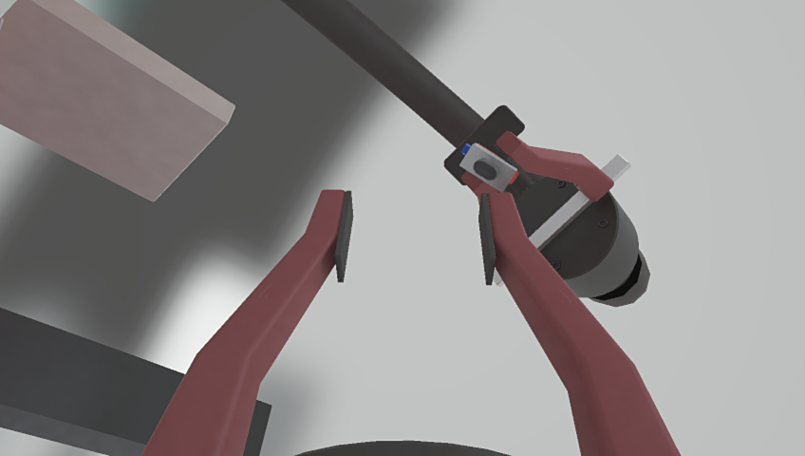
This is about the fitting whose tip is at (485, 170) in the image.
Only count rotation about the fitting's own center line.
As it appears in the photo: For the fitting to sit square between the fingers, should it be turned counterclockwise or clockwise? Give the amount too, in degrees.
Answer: clockwise, 12°
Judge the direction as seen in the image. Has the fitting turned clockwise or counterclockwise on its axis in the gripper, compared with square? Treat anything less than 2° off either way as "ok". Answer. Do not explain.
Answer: counterclockwise
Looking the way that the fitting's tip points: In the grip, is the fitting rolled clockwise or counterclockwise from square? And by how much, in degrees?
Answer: clockwise, 12°
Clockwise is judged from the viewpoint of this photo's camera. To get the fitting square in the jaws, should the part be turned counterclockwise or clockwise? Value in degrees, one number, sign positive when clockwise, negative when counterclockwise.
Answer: 12
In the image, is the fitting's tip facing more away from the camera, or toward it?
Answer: toward
